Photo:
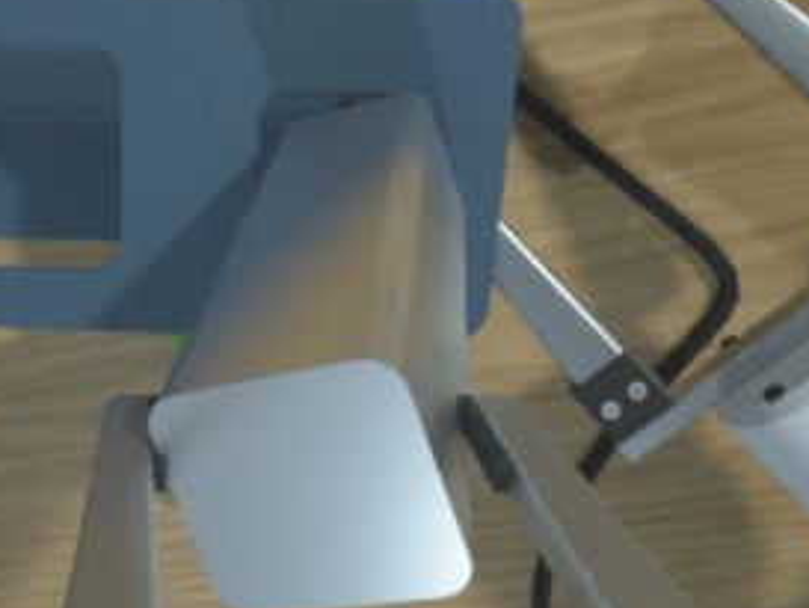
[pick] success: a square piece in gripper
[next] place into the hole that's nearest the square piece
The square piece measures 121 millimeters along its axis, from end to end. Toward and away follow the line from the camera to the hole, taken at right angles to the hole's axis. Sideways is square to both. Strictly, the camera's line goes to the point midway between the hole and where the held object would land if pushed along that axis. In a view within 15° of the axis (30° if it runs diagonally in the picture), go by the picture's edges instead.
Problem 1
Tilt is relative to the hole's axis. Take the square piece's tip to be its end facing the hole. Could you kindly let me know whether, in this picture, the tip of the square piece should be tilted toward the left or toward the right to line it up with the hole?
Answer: The tip should be tilted toward the left.

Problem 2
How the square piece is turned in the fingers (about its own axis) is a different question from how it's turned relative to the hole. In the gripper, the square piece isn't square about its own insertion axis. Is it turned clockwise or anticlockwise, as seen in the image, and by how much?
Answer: anticlockwise, 22°

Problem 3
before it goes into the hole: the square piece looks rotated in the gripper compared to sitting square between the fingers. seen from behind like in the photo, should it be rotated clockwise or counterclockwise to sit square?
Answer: clockwise

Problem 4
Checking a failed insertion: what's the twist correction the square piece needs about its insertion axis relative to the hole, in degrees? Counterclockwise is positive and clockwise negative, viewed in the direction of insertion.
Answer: -22°
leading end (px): [371, 175]
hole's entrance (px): [330, 165]
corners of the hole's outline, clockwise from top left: [260, 94], [410, 97], [398, 234], [254, 230]
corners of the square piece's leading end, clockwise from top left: [276, 127], [423, 85], [469, 225], [324, 259]
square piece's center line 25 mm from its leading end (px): [363, 216]
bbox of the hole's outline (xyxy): [254, 94, 410, 234]
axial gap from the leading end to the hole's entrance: 11.3 mm
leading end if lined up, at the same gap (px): [336, 181]
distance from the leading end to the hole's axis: 8.3 mm
